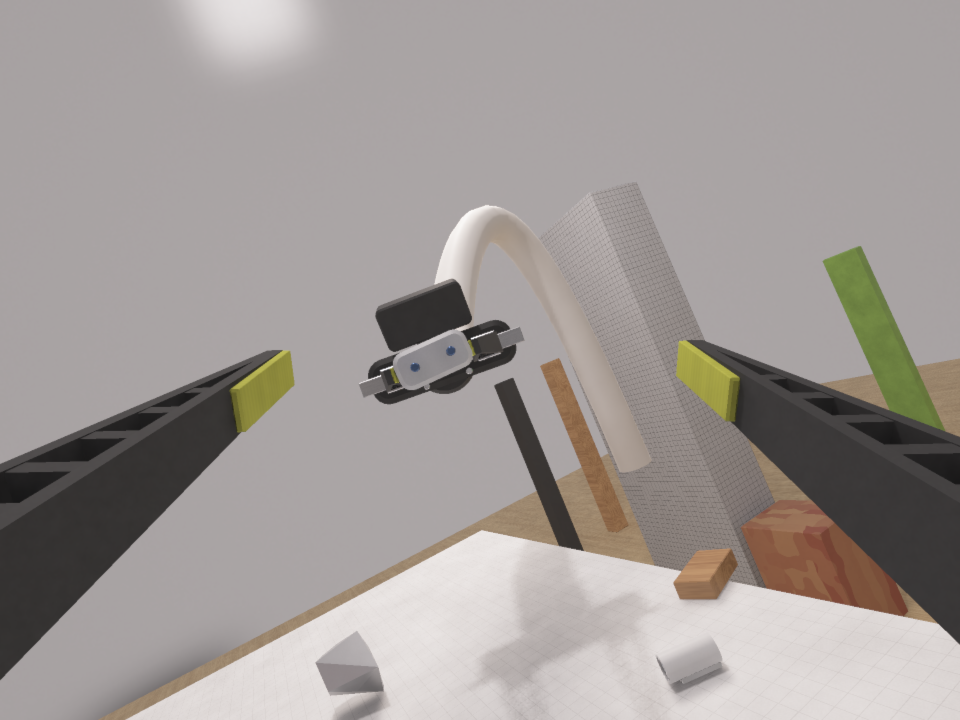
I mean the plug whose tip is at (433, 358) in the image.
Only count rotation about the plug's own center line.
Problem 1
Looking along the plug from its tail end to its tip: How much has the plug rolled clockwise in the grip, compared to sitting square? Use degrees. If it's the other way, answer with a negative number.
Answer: 5
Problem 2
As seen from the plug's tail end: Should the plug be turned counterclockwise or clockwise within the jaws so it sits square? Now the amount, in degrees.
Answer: counterclockwise, 5°
